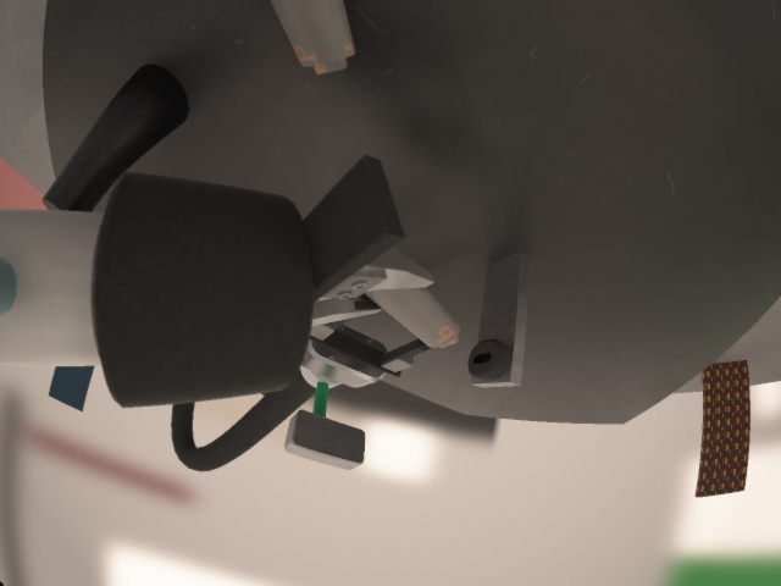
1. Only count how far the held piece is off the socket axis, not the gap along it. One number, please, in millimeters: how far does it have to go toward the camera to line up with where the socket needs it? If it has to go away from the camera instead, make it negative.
+4.2 mm
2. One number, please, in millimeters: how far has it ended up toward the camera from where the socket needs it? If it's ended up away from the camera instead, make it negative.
-4.2 mm
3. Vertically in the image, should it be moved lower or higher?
Lower
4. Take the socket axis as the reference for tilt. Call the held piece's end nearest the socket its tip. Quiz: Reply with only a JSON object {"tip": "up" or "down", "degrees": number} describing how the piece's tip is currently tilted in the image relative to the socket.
{"tip": "down", "degrees": 18}
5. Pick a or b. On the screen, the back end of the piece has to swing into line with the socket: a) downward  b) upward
a
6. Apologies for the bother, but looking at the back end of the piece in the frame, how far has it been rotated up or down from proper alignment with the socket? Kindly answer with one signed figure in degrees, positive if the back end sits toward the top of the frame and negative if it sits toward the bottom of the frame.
+18°
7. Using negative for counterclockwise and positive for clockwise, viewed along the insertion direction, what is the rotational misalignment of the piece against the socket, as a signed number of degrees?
-14°
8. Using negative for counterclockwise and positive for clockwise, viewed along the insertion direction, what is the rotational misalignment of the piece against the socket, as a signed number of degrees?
-14°
